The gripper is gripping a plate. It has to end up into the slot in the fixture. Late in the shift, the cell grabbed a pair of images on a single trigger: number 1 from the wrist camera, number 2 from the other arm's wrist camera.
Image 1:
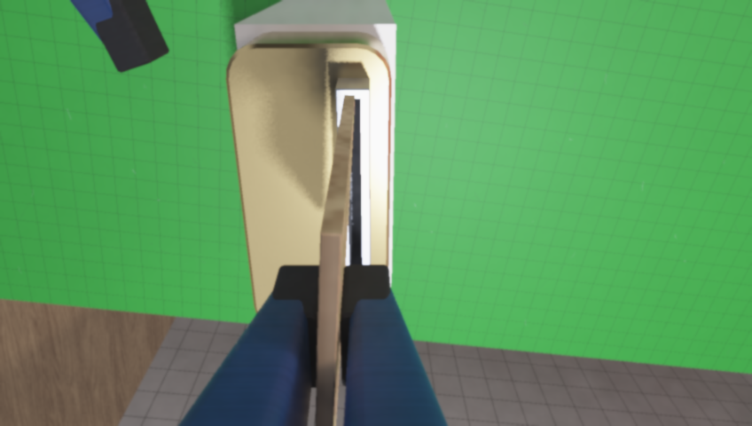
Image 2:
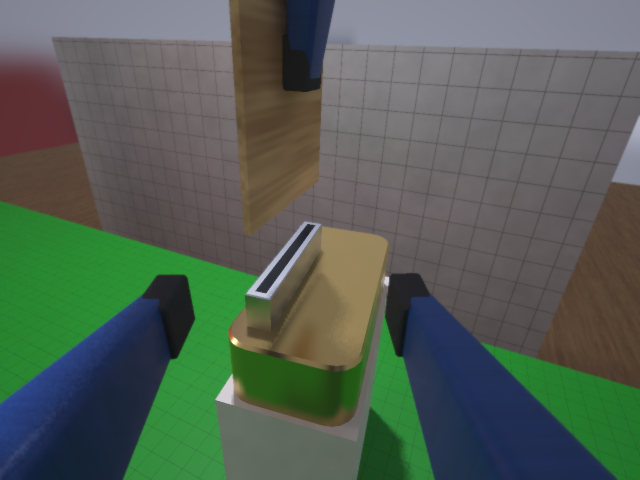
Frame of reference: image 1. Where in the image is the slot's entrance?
(354, 198)

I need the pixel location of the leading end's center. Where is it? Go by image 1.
(344, 211)

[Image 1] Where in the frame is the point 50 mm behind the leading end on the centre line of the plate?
(330, 352)

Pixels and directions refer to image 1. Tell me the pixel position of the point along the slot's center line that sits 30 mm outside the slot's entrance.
(351, 250)

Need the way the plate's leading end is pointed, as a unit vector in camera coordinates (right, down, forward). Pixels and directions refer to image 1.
[-0.01, -0.44, 0.90]

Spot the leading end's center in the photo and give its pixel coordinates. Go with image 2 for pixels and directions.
(288, 203)

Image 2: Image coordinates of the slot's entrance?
(290, 252)

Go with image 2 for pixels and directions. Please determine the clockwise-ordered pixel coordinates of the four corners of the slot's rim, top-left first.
(307, 223), (315, 225), (266, 293), (254, 291)

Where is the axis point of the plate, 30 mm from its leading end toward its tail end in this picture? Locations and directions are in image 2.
(288, 116)

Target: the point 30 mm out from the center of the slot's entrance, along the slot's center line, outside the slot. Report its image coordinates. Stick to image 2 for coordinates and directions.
(290, 182)

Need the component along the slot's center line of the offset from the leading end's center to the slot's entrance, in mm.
24.9 mm

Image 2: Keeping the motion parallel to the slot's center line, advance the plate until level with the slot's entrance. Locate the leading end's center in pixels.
(288, 262)

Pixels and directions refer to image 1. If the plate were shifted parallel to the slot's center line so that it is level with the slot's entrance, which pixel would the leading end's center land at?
(347, 173)

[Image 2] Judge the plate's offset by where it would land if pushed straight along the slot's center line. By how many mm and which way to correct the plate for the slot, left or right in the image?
0.9 mm right

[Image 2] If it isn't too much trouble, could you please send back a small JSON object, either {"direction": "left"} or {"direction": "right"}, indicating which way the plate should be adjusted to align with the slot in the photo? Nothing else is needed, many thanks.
{"direction": "right"}

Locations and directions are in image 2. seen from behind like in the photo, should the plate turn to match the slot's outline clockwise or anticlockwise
anticlockwise

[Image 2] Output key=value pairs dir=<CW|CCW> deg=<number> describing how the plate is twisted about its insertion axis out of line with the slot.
dir=CW deg=4

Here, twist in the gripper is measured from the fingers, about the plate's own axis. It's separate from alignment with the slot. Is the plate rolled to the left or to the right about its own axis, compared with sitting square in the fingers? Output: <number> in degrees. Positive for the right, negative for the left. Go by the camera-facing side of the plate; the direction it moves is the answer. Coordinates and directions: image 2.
-4

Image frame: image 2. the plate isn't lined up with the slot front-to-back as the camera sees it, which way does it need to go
back, away from the camera

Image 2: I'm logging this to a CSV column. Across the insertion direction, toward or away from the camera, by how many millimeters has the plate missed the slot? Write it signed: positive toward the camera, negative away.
8.1

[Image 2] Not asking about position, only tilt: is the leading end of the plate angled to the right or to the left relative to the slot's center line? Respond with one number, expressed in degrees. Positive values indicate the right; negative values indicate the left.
0
